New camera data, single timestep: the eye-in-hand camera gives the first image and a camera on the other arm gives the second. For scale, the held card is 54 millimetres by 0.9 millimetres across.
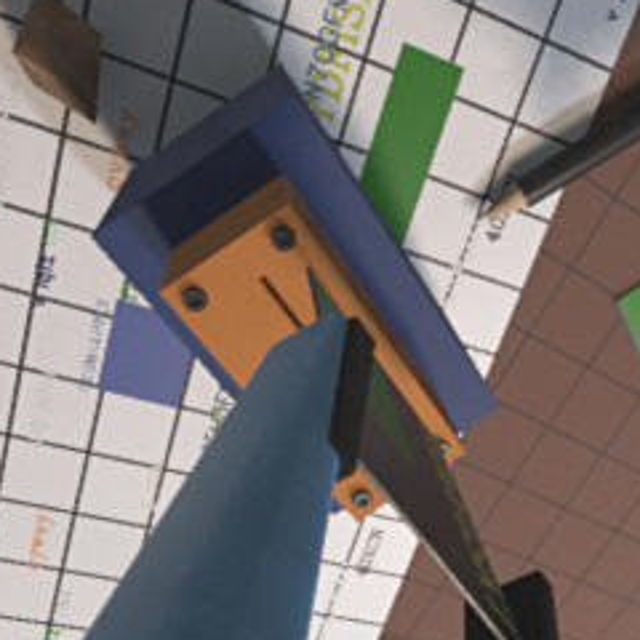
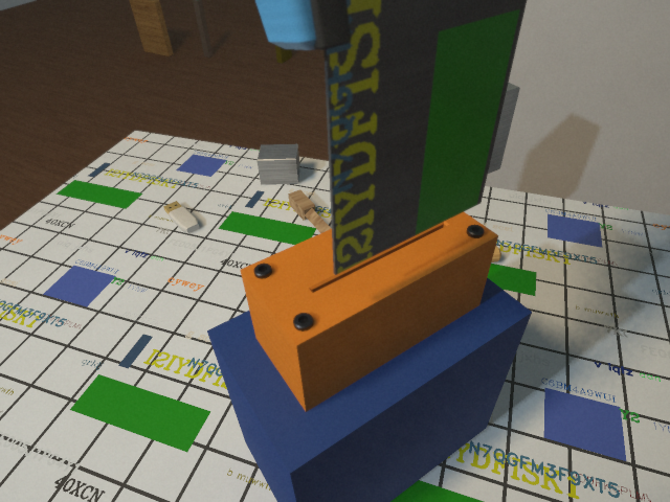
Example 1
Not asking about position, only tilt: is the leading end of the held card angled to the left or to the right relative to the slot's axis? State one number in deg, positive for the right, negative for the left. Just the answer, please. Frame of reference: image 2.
0

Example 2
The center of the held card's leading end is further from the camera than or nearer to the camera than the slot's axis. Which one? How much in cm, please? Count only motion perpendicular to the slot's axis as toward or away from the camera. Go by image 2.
0.86 cm nearer
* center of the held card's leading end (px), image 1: (377, 362)
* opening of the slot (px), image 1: (330, 366)
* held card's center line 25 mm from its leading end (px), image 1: (392, 406)
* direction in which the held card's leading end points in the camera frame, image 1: [-0.23, -0.48, 0.85]
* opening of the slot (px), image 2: (383, 254)
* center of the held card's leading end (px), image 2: (412, 236)
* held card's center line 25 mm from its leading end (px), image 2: (421, 160)
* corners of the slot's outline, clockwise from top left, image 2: (314, 286), (441, 223), (444, 225), (316, 289)
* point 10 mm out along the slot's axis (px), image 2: (385, 230)
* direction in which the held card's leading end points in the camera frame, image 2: [0.03, 0.74, 0.67]
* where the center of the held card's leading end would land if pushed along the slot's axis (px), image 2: (408, 274)
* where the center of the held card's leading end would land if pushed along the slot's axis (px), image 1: (369, 338)

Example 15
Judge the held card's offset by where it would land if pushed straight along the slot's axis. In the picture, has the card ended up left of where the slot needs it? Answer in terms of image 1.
No

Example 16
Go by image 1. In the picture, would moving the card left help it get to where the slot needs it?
Yes
